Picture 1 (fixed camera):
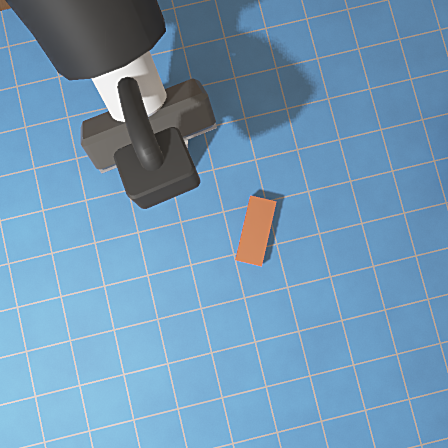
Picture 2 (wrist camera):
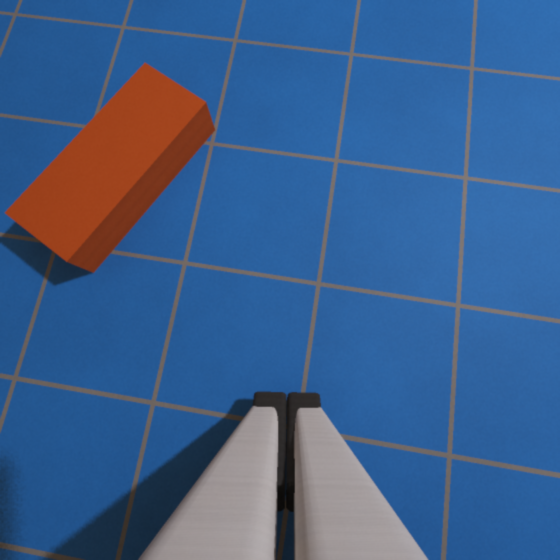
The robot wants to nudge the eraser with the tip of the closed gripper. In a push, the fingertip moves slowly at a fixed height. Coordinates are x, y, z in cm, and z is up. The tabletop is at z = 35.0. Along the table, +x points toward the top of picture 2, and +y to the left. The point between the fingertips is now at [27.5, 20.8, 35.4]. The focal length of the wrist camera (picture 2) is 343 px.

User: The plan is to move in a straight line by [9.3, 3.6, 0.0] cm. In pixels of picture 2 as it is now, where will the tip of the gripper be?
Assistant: [172, 95]

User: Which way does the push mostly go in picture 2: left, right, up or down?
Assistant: up

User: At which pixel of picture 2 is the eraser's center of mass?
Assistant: [119, 167]

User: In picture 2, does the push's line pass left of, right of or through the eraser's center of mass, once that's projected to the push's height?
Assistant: Right of it

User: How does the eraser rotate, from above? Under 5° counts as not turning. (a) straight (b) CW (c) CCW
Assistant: c
